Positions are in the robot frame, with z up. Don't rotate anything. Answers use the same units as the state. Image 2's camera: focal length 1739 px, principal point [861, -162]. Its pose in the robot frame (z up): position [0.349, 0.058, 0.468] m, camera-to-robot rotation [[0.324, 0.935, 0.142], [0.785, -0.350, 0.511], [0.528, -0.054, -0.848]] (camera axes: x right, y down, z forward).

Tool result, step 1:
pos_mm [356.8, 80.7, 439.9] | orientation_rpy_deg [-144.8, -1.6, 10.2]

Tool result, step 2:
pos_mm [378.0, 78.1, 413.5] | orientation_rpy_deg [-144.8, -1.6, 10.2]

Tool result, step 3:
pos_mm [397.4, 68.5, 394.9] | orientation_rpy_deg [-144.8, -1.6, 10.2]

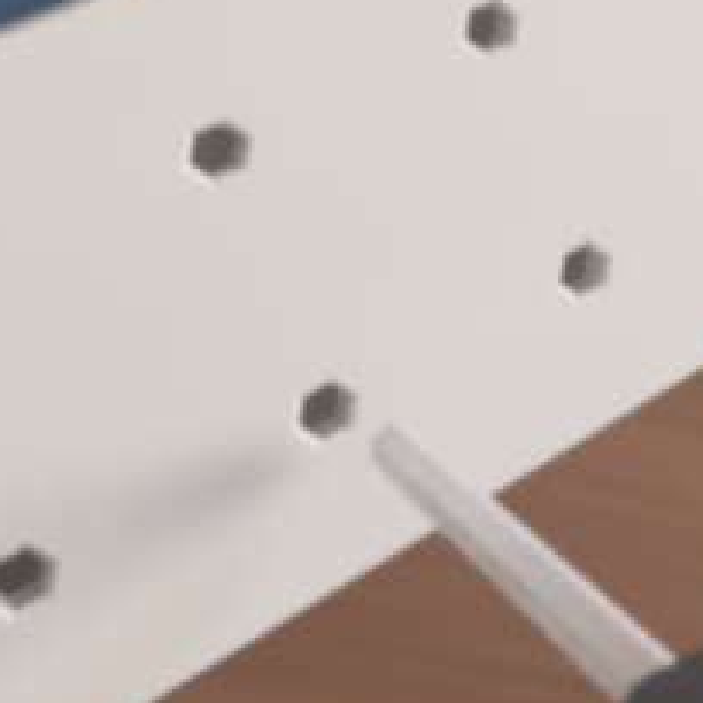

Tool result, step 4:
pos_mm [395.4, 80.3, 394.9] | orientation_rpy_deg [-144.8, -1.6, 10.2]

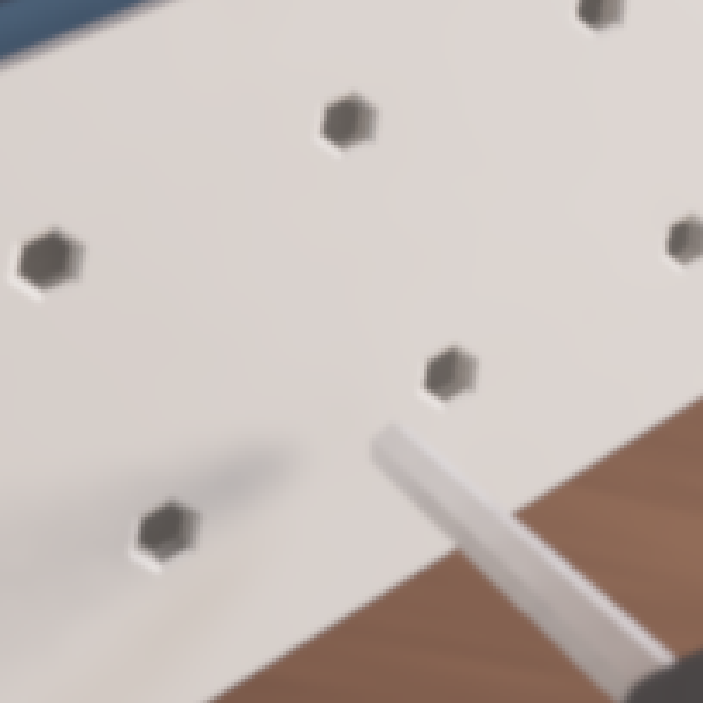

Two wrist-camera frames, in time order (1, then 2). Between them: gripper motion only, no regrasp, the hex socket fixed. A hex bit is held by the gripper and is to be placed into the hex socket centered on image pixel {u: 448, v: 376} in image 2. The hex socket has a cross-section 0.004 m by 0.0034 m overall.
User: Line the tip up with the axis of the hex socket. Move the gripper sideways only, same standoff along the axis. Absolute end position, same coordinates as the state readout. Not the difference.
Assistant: [394.9, 86.5, 394.9]
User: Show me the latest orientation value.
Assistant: [-144.8, -1.6, 10.2]
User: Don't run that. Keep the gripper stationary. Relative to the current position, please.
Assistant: [0.0, 0.0, 0.0]
